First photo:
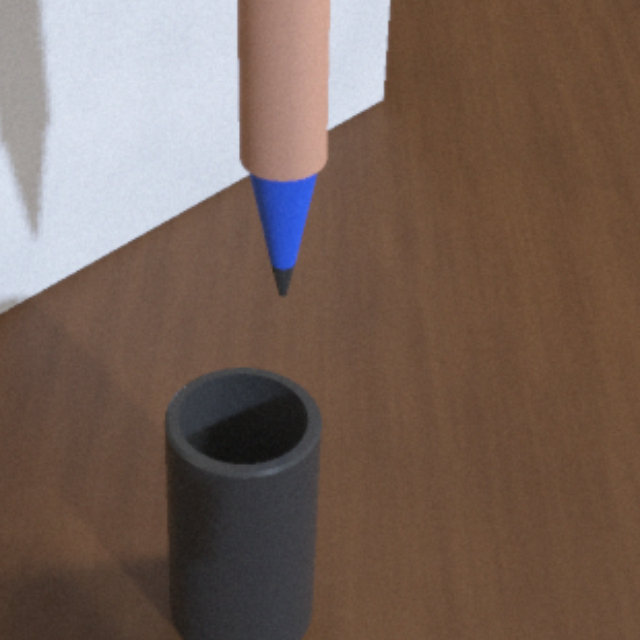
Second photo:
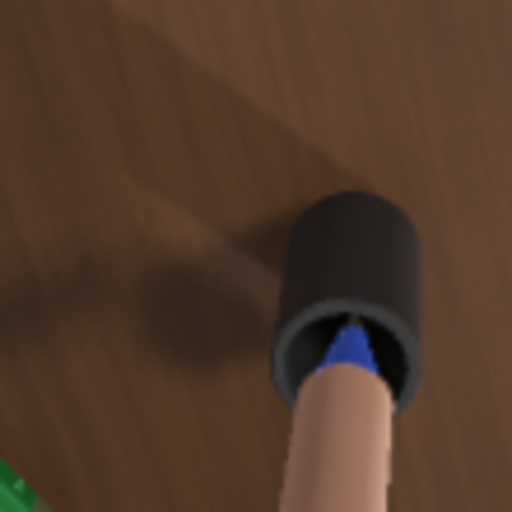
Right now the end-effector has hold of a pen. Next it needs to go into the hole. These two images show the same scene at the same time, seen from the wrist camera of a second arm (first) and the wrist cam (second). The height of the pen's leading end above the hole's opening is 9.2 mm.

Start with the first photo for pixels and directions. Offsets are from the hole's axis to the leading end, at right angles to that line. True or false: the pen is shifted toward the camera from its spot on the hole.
False
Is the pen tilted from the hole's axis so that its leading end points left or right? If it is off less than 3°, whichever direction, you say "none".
none
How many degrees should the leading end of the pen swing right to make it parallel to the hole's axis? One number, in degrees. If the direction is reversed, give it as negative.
-1
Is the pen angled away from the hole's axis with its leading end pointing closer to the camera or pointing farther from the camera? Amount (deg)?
0°
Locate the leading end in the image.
(282, 294)
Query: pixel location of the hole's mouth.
(243, 417)
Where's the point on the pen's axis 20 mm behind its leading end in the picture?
(283, 146)
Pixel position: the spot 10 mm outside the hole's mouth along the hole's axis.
(243, 349)
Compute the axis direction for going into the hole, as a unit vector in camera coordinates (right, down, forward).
[0.01, 0.84, 0.55]
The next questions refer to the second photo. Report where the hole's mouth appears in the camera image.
(345, 368)
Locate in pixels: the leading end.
(354, 318)
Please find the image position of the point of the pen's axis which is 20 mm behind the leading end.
(343, 412)
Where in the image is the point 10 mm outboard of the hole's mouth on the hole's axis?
(342, 412)
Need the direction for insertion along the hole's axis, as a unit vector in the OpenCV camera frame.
[0.06, -0.49, 0.87]
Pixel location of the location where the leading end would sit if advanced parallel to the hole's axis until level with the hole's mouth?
(356, 280)
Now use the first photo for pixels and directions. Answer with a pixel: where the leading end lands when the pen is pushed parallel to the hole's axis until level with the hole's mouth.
(281, 355)
